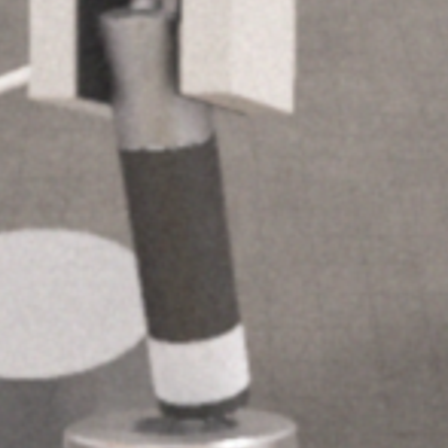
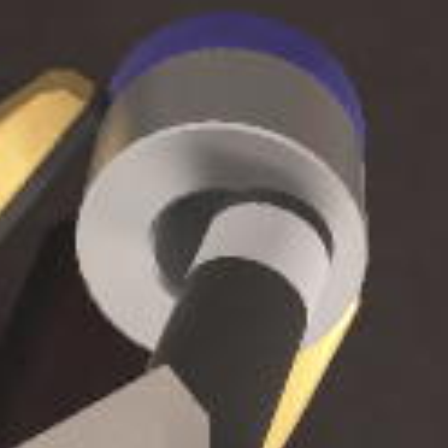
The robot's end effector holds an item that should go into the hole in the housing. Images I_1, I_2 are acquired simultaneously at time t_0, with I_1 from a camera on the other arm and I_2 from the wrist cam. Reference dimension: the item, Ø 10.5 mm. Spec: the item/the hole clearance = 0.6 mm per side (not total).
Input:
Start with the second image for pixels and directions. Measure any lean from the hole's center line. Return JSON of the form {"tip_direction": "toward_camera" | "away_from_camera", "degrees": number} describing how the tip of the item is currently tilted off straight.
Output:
{"tip_direction": "toward_camera", "degrees": 9.8}

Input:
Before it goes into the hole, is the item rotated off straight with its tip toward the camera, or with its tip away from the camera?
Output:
It's rotated with its tip toward the camera.

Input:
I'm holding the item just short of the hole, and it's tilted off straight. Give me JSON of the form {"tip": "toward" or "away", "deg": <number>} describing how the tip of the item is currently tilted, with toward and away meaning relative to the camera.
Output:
{"tip": "toward", "deg": 9.8}

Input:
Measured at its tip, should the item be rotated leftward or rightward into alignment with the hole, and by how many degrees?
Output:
Leftward, 12.3°

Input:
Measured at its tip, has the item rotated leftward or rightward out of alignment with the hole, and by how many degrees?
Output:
Rightward, 12.3°

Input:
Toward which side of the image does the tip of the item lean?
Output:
Right

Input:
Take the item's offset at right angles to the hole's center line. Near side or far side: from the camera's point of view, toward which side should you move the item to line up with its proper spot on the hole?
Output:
Far side

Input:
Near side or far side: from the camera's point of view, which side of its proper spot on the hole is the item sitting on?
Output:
Near side

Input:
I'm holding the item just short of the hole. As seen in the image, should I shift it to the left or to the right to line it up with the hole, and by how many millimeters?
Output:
To the left, 4.6 mm

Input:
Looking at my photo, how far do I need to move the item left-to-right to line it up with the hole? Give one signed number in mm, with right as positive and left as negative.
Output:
-4.6 mm
